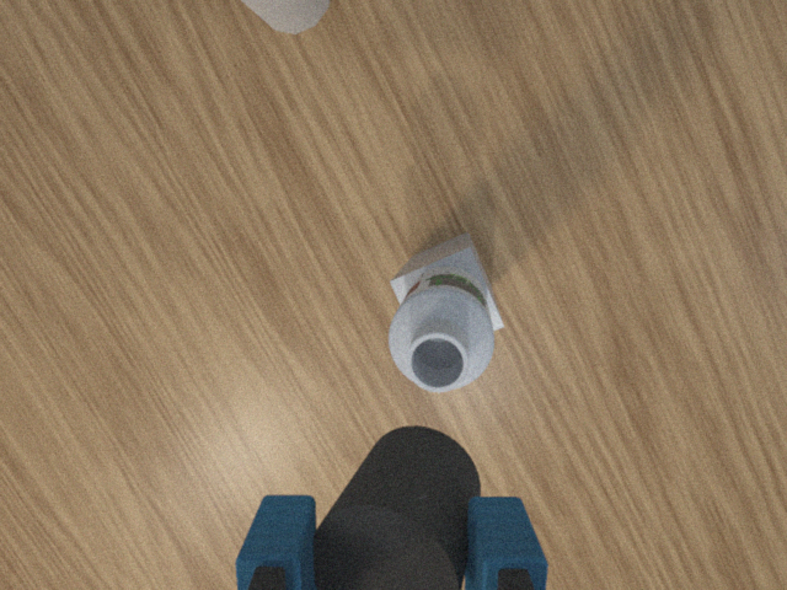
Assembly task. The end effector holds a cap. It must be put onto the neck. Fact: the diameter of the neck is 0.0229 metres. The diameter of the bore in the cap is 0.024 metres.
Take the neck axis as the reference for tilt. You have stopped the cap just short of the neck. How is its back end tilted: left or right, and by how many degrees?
Left, 9°

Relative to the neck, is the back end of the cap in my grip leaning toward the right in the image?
No

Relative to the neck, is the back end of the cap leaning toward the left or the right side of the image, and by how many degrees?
Toward the left side, 9 degrees

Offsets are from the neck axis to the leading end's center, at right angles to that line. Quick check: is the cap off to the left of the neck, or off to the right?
It's off to the right.

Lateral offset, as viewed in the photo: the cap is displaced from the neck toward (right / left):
Right

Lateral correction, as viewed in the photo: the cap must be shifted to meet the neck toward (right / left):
Left

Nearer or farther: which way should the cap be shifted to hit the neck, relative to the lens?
Nearer
